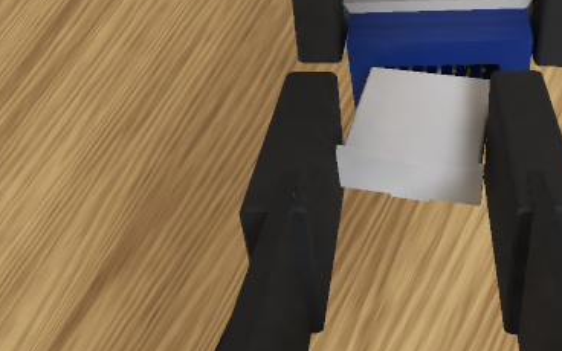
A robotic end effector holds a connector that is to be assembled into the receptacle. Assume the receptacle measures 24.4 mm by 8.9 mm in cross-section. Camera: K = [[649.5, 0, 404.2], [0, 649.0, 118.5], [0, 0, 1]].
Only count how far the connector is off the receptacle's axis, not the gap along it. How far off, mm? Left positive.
2 mm
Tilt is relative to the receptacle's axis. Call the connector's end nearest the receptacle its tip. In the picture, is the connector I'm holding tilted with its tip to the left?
No
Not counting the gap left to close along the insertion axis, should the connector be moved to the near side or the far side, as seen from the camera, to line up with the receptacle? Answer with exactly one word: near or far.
far
